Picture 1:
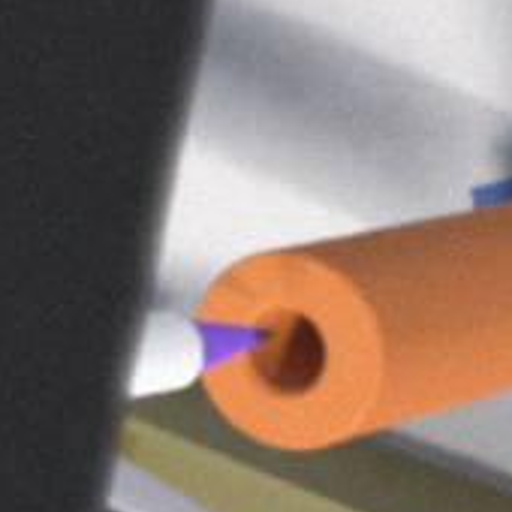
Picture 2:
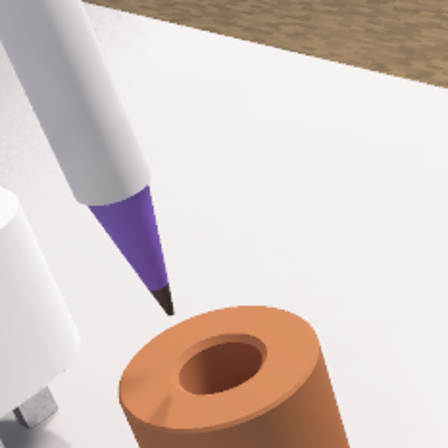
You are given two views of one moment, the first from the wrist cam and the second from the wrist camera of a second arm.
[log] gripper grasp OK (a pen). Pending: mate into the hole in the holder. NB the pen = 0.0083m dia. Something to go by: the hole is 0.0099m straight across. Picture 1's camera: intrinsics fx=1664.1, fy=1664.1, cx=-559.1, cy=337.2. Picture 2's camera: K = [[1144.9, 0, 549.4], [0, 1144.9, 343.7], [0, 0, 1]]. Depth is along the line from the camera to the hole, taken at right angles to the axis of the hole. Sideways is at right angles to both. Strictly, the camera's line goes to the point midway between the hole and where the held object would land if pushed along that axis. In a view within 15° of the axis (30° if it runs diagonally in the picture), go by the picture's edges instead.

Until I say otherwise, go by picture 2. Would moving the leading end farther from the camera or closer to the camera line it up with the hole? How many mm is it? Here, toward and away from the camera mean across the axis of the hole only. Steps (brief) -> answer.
Picture 2: leading end at (171, 314), hole at (218, 362)
Picture 1: leading end at (271, 332), hole at (281, 350)
Let g be the gap along the axis, d the offset away from picture 2's camera, and s the offset to the right in picture 2
s ≈ -3.1 mm
In picture 2 it looks 7.1 mm out along the axis: 0.82 g + 0.57 d + 0.01 s = 7.1
In picture 1 it looks 0.5 mm out along the axis: 0.57 g - 0.79 d + 0.21 s = 0.5
Solving: g = 6.5 mm, d = 3.2 mm
Answer: 3.2 mm closer

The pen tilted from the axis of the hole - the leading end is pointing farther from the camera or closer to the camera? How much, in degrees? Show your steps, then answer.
If it were straight, the pen would be seen about 58° from end-on
It's seen about 58° from end-on
Its tail end leans 58 - 58 = 0°
Answer: 0°

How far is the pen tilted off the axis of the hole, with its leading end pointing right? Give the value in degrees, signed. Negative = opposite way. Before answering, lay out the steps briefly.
Leading end at (171, 314)
30 mm back along its center line: (66, 77)
If it were straight, that would be at (78, 72)
The difference has a component of 13.3 px left
At about 10.6 px/mm, that's 13.3 / 10.6 = 1.3 mm
Its tail end leans asin(1.3 / 30) = 2° that way, so its leading end points right
Answer: 2
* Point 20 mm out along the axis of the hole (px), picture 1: (170, 377)
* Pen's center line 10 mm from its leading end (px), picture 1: (214, 342)
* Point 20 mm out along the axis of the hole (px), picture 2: (166, 217)
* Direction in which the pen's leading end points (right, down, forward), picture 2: [0.14, 0.77, 0.63]
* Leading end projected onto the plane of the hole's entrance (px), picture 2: (187, 357)
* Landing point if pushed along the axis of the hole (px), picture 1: (305, 324)
